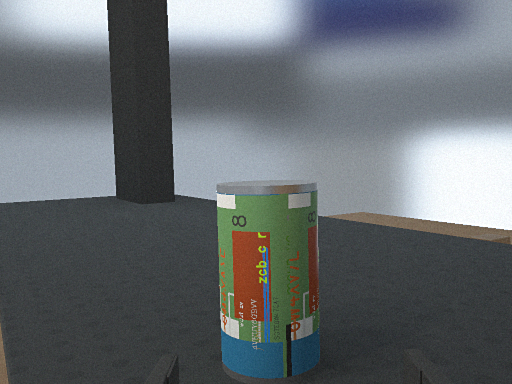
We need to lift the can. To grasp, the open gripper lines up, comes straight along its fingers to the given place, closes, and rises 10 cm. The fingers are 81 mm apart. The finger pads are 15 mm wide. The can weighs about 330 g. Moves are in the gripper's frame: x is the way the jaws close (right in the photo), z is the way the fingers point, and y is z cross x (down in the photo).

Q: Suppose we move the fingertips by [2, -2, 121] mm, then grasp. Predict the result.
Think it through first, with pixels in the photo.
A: Open fingertips: [214, 280] and [344, 277]
Their height above the table: 63 mm
Way in: clear.
The fingers overlap it by 14 mm from their tips.
They meet a corner or a slope.
That's too steep for friction to hold.
Answer: It slips out as the fingers close.

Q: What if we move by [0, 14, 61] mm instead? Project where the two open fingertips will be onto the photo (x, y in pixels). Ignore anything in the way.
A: [201, 343] and [364, 340]

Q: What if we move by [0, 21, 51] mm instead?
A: [199, 366] and [369, 362]

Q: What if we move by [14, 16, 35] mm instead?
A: [225, 371] and [410, 367]

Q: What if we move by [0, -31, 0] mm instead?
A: [175, 289] and [403, 284]

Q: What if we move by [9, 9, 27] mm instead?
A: [211, 364] and [403, 359]

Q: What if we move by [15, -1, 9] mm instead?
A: [221, 360] and [434, 355]
